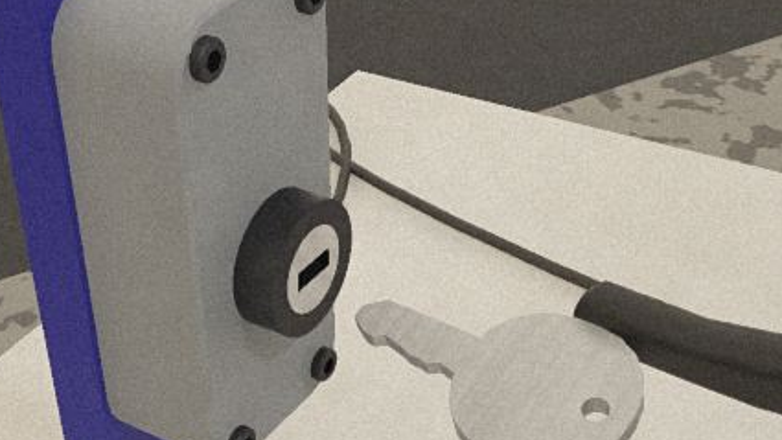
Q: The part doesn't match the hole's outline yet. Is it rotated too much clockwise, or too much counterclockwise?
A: It's rotated too much counterclockwise.
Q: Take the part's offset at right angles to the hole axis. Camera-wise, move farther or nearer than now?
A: Nearer
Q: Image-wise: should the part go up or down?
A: Up
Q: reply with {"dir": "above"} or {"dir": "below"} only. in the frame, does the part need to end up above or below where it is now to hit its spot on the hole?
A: {"dir": "above"}
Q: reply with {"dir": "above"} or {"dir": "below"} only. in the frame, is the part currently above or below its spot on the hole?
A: {"dir": "below"}
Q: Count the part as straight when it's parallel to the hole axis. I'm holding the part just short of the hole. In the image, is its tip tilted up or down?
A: Up
